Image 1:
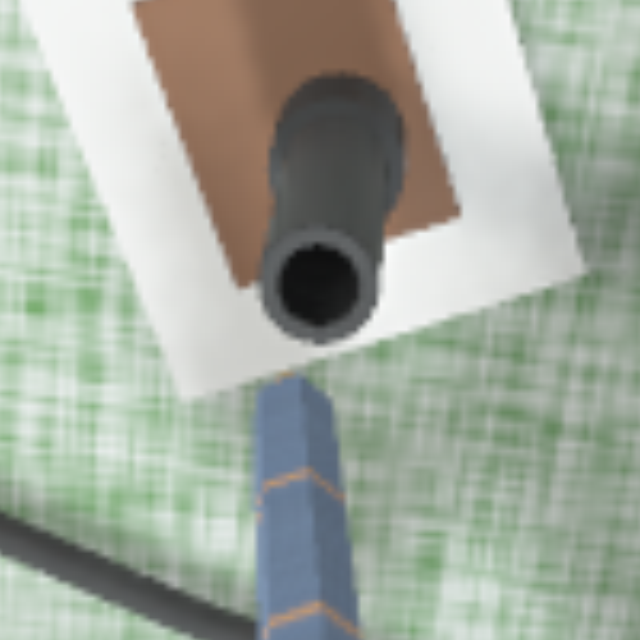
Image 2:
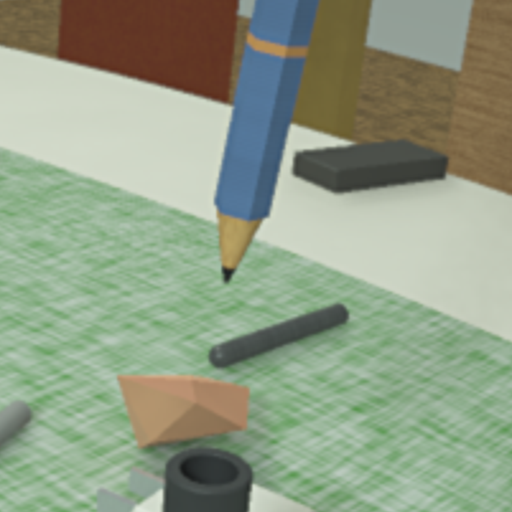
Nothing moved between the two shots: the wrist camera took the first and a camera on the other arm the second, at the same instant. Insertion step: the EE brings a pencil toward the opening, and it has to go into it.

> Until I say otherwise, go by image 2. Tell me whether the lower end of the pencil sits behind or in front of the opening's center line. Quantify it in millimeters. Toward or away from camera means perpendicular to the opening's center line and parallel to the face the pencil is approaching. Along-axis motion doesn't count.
Behind, 2 mm

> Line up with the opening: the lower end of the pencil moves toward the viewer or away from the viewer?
Toward

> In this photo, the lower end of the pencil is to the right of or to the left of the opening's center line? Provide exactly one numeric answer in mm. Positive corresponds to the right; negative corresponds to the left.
-1

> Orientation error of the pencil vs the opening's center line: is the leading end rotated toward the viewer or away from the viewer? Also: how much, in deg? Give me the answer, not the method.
Away, 1°

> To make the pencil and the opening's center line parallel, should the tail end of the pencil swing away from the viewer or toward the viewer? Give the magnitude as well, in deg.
Away, 1°

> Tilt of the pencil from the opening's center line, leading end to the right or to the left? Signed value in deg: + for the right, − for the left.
-5

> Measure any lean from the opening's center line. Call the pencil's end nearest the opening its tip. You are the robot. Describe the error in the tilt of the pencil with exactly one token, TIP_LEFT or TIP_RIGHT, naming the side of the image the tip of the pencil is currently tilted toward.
TIP_LEFT
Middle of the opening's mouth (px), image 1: (318, 286)
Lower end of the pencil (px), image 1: (288, 373)
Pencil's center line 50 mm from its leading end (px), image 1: (305, 580)
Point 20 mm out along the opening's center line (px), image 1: (309, 348)
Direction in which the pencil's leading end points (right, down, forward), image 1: [-0.06, -0.54, 0.84]
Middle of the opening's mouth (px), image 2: (209, 468)
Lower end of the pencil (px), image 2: (225, 282)
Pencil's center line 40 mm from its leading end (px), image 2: (282, 19)
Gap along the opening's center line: 31 mm
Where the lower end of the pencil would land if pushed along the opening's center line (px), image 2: (206, 461)
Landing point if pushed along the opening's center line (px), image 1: (305, 273)
